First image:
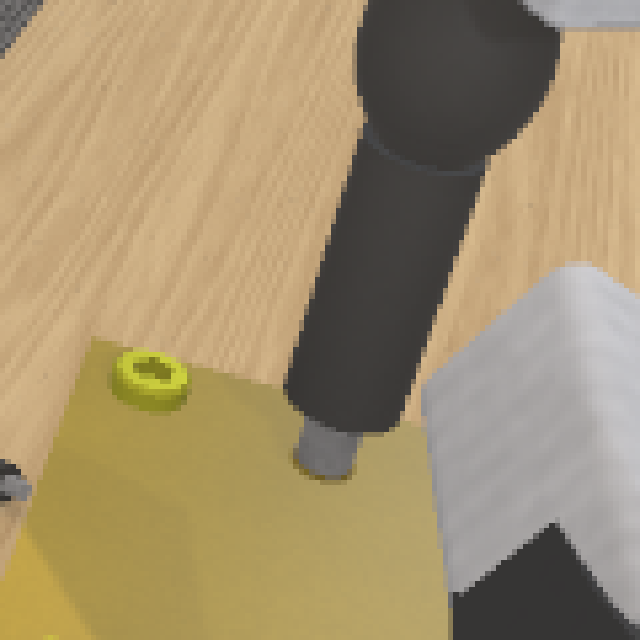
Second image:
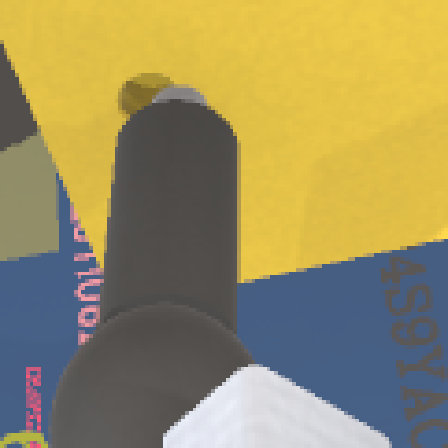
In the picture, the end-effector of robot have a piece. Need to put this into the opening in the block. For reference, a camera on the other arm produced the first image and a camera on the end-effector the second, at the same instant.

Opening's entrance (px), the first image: (322, 462)
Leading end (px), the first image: (323, 460)
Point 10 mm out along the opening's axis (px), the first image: (357, 352)
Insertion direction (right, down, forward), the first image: [-0.21, 0.80, 0.57]
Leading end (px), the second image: (179, 108)
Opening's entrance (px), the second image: (150, 101)
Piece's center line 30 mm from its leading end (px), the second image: (163, 389)
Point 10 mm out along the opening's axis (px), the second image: (148, 180)
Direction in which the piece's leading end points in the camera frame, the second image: [0.04, -0.69, 0.72]
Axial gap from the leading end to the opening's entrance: 1.7 mm
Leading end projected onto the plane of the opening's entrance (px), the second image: (179, 96)
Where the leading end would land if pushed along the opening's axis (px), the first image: (317, 478)
